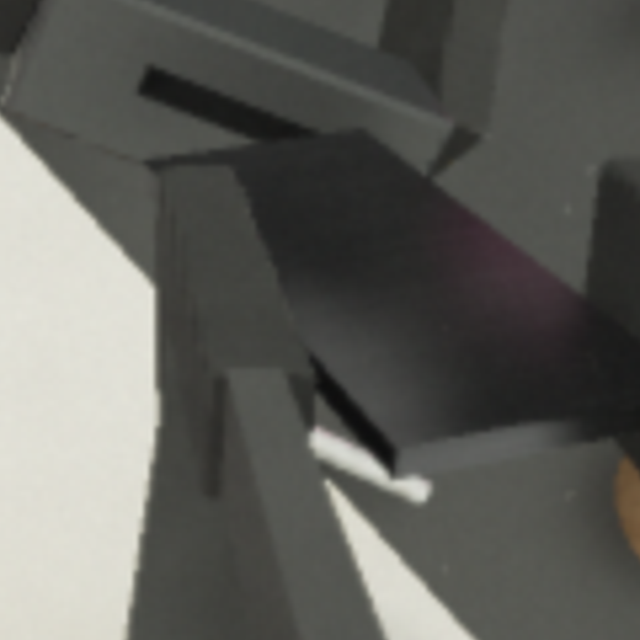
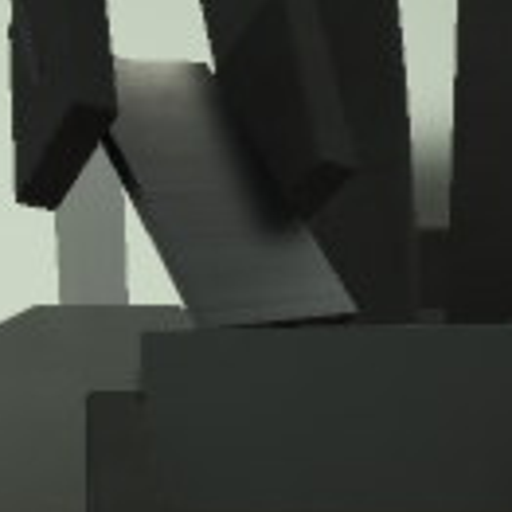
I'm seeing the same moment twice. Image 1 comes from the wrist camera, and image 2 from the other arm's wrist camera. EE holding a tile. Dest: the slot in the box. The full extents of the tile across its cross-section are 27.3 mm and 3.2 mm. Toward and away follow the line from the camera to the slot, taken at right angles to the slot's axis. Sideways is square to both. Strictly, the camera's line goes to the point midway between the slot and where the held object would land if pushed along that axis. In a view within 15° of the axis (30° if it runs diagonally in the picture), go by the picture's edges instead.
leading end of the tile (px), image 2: [283, 326]
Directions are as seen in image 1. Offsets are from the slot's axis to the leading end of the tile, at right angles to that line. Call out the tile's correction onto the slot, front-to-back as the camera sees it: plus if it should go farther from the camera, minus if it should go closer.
-1.7 mm
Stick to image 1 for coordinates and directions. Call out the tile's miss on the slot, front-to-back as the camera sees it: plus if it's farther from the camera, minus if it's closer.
+1.7 mm
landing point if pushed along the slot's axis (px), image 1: [247, 137]
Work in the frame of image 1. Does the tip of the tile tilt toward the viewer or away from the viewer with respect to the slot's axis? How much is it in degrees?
toward, 11.3 degrees
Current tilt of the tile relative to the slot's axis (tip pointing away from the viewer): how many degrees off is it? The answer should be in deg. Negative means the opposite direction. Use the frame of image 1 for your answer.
-11.3
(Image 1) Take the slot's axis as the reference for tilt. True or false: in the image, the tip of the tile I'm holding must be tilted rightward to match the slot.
True
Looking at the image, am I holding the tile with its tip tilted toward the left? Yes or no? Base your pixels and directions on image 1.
Yes
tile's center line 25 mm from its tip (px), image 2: [210, 197]
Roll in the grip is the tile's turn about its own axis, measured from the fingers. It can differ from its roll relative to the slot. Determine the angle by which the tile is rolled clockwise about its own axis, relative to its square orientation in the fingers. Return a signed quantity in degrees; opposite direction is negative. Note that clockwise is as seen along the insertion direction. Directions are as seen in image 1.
0.5
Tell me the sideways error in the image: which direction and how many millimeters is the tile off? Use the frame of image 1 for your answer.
Left, 0.9 mm
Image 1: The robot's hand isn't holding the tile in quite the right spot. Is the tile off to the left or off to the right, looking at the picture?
It's off to the left.
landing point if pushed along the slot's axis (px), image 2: [289, 363]
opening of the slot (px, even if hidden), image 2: [294, 356]
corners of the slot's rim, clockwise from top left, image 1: [148, 64], [367, 151], [352, 179], [135, 93]
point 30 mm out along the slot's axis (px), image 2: [269, 190]
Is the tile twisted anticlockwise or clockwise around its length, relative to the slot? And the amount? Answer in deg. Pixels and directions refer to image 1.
anticlockwise, 23.4 degrees
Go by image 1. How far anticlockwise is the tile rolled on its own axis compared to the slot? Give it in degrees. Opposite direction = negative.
23.4
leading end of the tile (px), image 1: [252, 155]
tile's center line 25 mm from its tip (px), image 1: [362, 258]
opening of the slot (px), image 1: [250, 122]
